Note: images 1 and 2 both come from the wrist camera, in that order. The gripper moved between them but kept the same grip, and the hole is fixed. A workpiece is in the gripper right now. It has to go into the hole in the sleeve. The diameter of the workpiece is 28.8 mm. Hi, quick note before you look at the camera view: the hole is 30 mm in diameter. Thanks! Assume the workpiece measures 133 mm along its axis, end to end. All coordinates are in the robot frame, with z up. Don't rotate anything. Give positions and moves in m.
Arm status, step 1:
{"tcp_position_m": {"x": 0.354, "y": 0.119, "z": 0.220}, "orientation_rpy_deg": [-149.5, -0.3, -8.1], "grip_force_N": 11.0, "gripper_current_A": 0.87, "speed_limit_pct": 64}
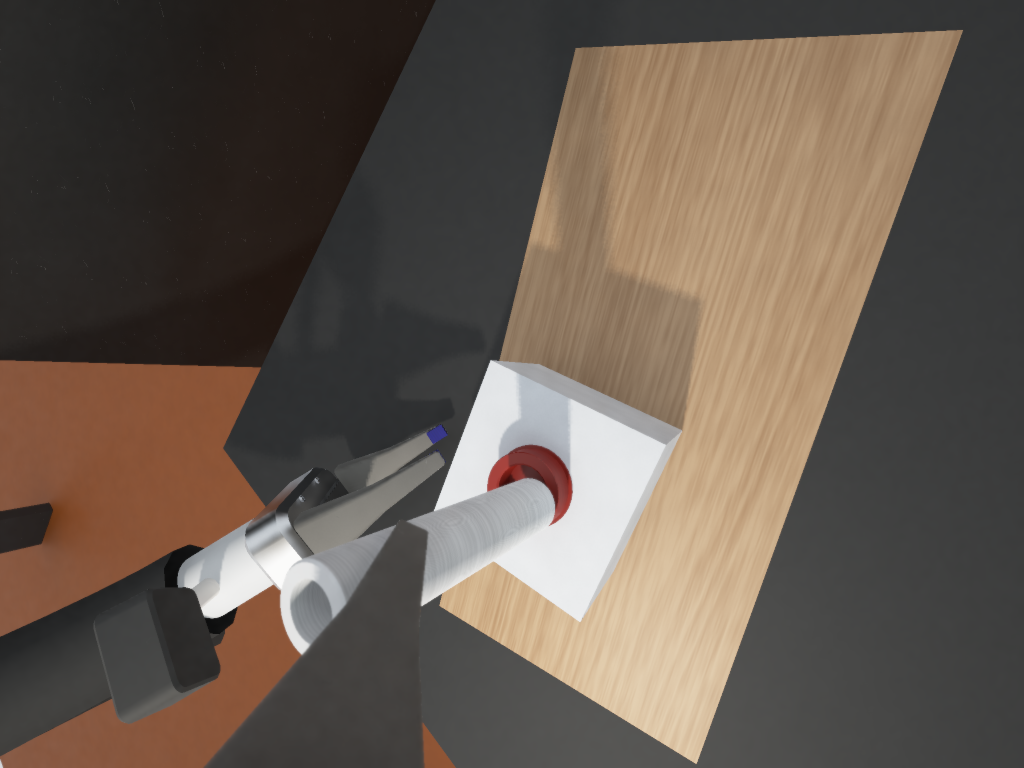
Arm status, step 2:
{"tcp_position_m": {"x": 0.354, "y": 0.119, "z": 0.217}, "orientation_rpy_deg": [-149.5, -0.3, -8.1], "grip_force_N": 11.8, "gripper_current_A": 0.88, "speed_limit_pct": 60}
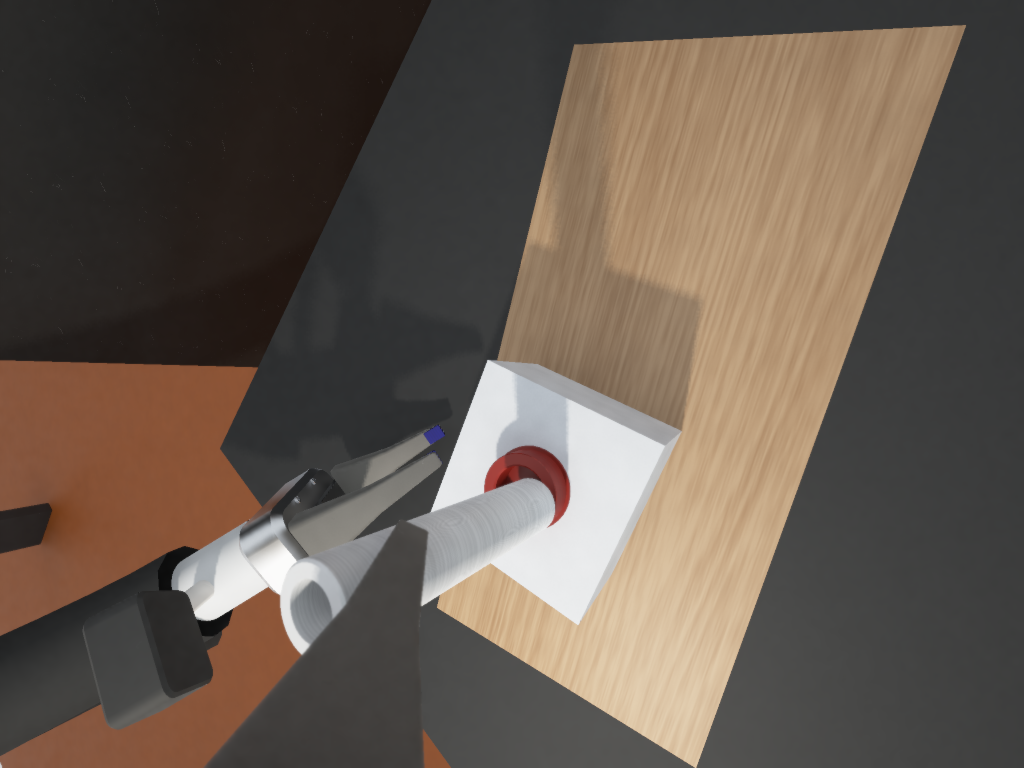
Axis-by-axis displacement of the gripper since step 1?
{"x": 0.000, "y": 0.000, "z": -0.003}
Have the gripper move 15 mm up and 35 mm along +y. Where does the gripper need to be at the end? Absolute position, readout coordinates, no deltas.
{"x": 0.354, "y": 0.154, "z": 0.232}
